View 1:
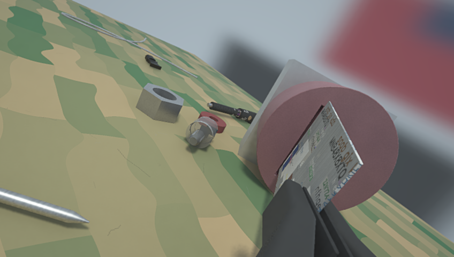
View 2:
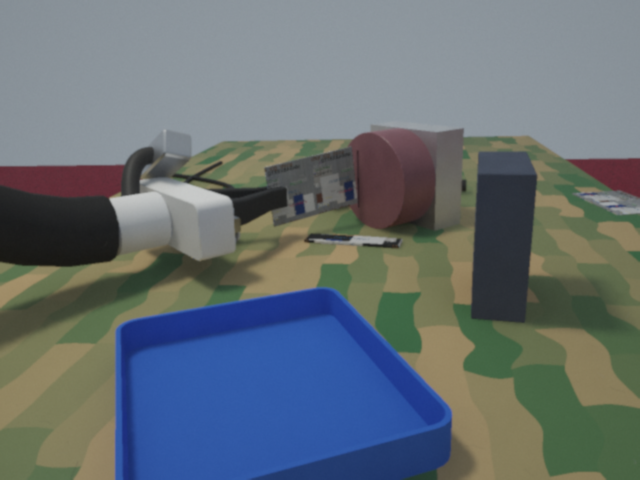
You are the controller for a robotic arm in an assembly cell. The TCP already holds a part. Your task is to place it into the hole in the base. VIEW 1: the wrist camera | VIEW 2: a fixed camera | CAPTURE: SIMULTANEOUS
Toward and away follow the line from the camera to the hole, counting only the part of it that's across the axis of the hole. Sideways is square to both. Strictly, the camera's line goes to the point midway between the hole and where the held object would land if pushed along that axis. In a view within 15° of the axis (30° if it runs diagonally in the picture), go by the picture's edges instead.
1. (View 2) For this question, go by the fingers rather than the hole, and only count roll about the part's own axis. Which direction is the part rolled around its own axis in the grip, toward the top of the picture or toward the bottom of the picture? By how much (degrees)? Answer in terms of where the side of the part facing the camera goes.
1 degree up
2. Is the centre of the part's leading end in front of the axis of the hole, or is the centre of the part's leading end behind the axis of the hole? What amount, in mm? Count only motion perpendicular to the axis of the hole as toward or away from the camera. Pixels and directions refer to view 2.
1 mm in front
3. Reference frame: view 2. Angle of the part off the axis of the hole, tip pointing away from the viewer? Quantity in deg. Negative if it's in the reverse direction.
-10
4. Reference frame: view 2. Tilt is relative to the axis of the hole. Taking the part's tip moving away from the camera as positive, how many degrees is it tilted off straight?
-10°
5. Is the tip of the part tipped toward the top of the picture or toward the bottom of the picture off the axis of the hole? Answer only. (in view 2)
Up
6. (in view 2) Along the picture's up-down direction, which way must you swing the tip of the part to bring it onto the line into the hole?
Downward
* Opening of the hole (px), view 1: [298, 142]
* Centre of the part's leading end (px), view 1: [303, 137]
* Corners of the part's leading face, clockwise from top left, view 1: [327, 102], [328, 103], [281, 168], [280, 167]
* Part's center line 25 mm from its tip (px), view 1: [302, 152]
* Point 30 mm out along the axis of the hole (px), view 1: [307, 161]
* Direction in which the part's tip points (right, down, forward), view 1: [0.30, -0.29, 0.91]
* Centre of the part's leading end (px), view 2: [354, 175]
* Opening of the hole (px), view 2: [357, 179]
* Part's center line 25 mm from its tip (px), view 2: [331, 181]
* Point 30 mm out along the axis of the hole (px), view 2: [331, 185]
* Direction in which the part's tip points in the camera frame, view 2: [0.88, -0.27, 0.38]
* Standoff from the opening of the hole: 3 mm
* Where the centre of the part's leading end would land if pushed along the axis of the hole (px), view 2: [357, 174]
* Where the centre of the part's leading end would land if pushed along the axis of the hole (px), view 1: [302, 136]
